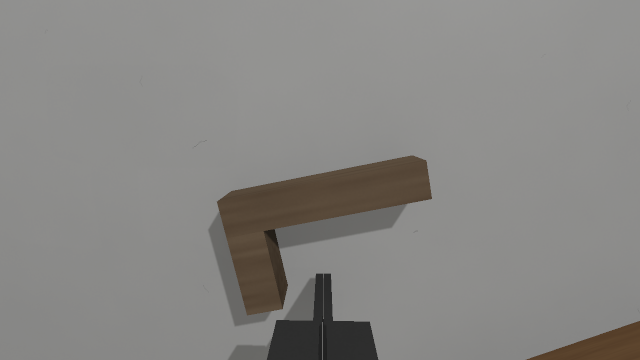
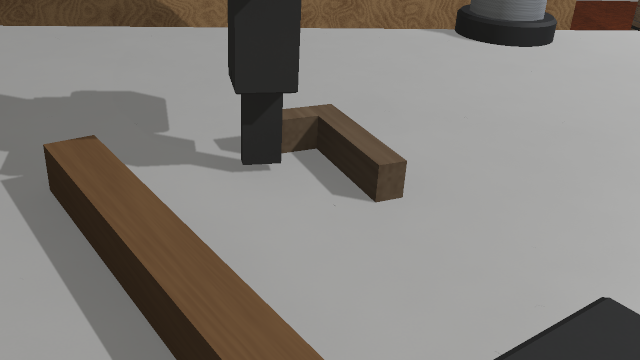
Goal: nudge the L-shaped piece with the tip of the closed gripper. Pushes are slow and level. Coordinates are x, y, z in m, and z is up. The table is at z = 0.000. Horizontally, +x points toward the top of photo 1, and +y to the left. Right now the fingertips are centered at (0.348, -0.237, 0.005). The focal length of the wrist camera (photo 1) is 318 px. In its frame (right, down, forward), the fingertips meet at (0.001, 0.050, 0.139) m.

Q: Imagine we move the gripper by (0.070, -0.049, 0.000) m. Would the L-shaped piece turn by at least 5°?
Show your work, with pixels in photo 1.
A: The push goes from (323, 293) to (448, 130).
In photo 1, it goes mostly up.
The center of mass is at (304, 215).
The push's line passes right of the center of mass.
Pushing up, right of the center of mass, turns it counterclockwise.
Answer: Yes

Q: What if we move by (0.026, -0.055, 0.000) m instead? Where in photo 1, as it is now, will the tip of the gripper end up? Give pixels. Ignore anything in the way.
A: (453, 236)

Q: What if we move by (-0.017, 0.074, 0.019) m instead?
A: (133, 357)
